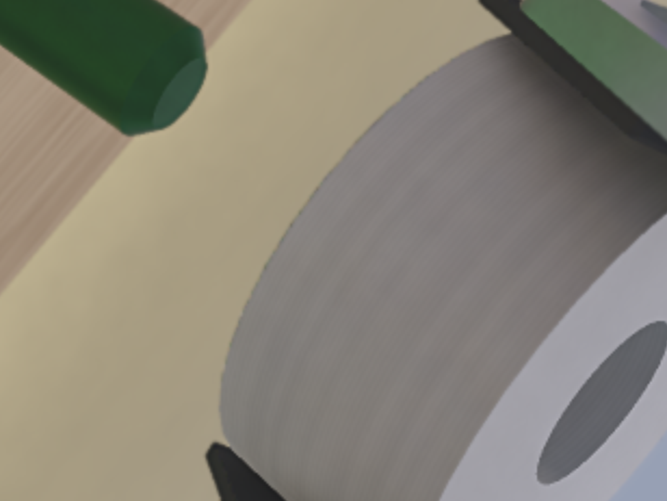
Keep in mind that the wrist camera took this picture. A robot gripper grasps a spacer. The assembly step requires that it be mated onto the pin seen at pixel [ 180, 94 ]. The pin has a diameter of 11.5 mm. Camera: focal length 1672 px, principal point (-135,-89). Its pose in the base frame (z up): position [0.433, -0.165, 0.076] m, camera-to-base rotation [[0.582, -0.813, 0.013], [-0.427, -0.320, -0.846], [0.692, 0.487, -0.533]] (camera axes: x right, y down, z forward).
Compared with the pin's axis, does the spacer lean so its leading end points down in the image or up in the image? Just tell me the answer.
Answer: up

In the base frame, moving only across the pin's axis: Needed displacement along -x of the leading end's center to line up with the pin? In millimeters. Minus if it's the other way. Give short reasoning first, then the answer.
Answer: Move down in the image ≈ -0.2 mm, along [-1.00, -0.03, 0.00]
Move farther from the camera ≈ -19.5 mm, along [0.03, -1.00, 0.00]
x: -0.2 × -1.0 + -19.5 × 0.03 = -0.4 mm
Answer: 0.4

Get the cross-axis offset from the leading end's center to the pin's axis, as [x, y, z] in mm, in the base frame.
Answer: [-0.4, 19.5, 0.0]

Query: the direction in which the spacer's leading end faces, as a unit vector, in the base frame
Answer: [0.05, -0.16, -0.99]

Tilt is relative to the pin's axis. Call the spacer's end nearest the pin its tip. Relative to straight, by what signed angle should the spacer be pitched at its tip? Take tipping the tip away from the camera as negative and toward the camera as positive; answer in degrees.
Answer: +9°

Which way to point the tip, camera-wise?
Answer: Toward the camera.

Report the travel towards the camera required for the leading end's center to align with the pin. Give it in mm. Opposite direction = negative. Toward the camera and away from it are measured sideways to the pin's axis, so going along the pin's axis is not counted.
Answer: 19.5

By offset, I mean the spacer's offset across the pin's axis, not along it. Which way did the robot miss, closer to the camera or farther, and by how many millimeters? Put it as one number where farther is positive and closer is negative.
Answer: +19.5 mm

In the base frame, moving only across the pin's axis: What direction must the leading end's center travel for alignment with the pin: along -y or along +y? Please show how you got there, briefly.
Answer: Move down in the image ≈ -0.2 mm, along [-1.00, -0.03, 0.00]
Move farther from the camera ≈ -19.5 mm, along [0.03, -1.00, 0.00]
y: -0.2 × -0.03 + -19.5 × -1.0 = 19.5 mm
Answer: +y
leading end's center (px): (404,252)
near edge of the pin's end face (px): (167,85)
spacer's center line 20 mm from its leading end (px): (597,398)
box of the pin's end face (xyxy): [152, 58, 207, 130]
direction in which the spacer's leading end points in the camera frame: [-0.59, -0.47, 0.66]
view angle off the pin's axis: 70 deg
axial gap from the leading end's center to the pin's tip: 18.8 mm
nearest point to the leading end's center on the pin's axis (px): (364,221)
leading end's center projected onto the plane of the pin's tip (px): (236,136)
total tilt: 9 deg
